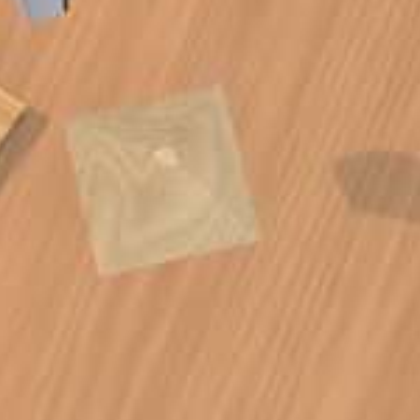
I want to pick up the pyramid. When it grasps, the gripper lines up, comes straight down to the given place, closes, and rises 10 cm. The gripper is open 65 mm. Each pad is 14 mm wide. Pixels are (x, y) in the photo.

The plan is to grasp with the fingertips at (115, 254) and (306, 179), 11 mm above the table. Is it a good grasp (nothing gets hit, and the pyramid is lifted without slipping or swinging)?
No.
